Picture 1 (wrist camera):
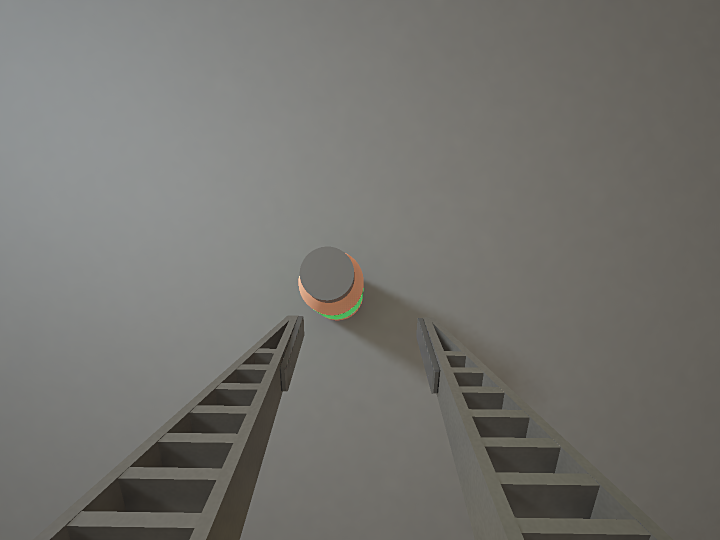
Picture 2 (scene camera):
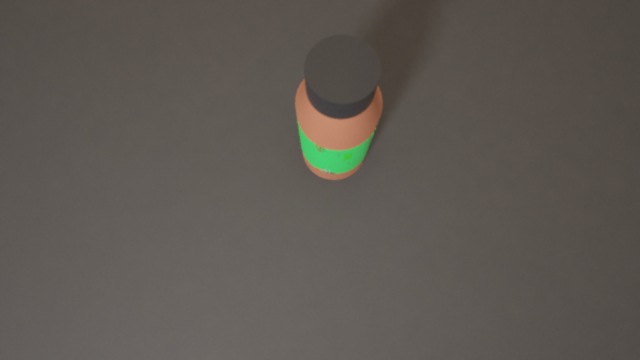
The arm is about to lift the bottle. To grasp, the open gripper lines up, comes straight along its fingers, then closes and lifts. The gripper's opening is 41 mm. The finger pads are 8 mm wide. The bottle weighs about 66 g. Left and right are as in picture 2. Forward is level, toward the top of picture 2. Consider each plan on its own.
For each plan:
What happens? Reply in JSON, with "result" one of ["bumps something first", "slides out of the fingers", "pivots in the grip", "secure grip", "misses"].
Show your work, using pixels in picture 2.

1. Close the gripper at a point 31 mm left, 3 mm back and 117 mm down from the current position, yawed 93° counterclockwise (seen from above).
Open fingertips: (294, 109) and (369, 106)
Their height above the table: 27 mm
Way in: clear.
The fingers overlap it by 16 mm from their tips.
They meet a corner or a slope.
That's too steep for friction to hold.
Answer: {"result": "slides out of the fingers"}

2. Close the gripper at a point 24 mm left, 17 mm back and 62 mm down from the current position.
Open fingertips: (354, 131) and (353, 36)
Their height above the table: 82 mm
Way in: clear.
The fingers overlap it by 14 mm from their tips.
Width at the pads: 27 mm
Once gripped, the pads press on it about 10° from head-on.
Weight: about 66 g
Center of mass: (336, 122)
The pads can hold that.
Answer: {"result": "secure grip"}

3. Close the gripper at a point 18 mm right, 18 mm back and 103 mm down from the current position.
Open fingertips: (434, 164) and (429, 87)
Their height above the table: 41 mm
Way in: clear.
Between the pads: nothing. They close 29 mm to the side of it.
Answer: {"result": "misses"}

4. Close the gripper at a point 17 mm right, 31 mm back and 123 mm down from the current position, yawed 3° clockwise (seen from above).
Open fingertips: (420, 198) and (420, 125)
Their height above the table: 21 mm
Way in: clear.
Between the pads: nothing. They close 28 mm to the side of it.
Answer: {"result": "misses"}

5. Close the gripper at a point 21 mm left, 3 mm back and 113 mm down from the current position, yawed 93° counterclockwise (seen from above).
Open fingertips: (311, 107) and (388, 104)
Their height above the table: 31 mm
Way in: a finger hits the bottle at (310, 99).
Answer: {"result": "bumps something first"}

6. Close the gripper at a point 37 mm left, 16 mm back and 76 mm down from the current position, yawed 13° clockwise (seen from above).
Open fingertips: (307, 141) and (331, 55)
Their height above the table: 69 mm
Way in: clear.
The fingers overlap it by 31 mm from their tips.
Width at the pads: 34 mm
Once gripped, the pads press on it about 30° from head-on.
Weight: about 66 g
Center of mass: (336, 122)
The pads can hold that.
Answer: {"result": "secure grip"}

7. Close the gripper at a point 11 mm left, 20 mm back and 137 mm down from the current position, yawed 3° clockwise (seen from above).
Open fingertips: (362, 183) and (365, 117)
Their height above the table: 7 mm
Way in: clear.
The fingers overlap it by 9 mm from their tips.
They meet a corner or a slope.
That's too steep for friction to hold.
Answer: {"result": "slides out of the fingers"}

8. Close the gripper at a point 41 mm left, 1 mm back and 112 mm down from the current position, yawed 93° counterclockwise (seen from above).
Open fingertips: (274, 103) and (351, 100)
Their height above the table: 32 mm
Way in: a finger hits the bottle at (353, 93).
Answer: {"result": "bumps something first"}
